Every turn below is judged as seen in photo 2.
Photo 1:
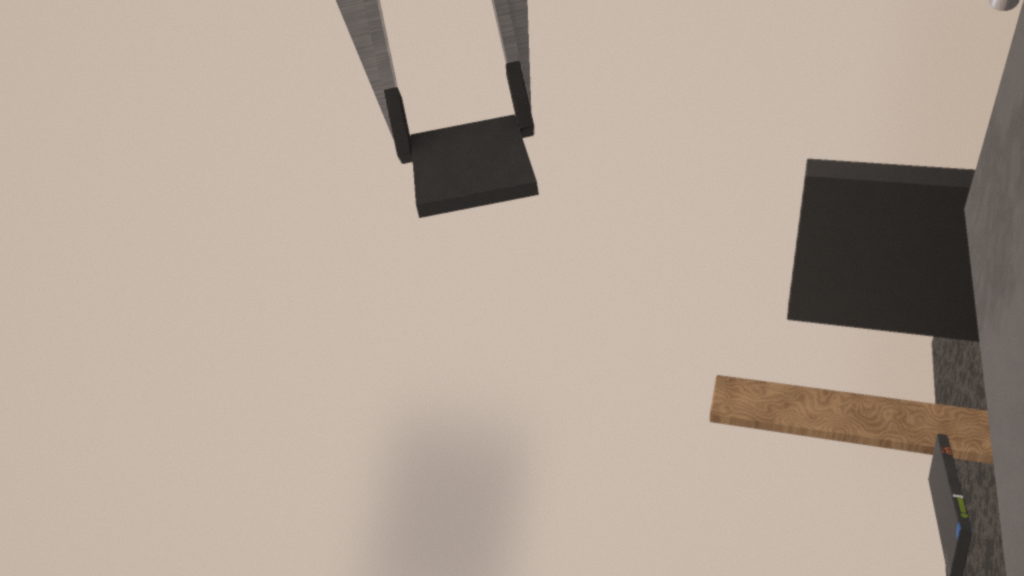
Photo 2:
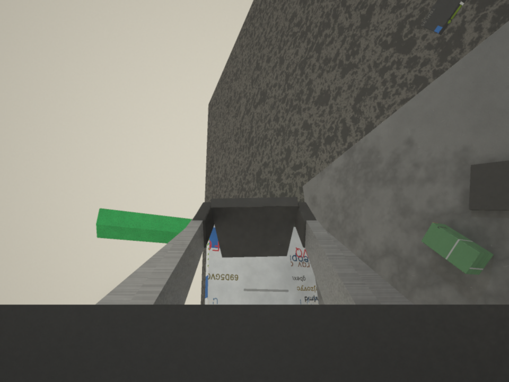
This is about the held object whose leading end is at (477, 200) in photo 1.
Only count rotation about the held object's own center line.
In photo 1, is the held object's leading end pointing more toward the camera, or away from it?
Toward

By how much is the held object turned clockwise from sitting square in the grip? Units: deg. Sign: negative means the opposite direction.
-1

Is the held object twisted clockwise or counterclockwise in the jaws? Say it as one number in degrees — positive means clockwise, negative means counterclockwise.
-1
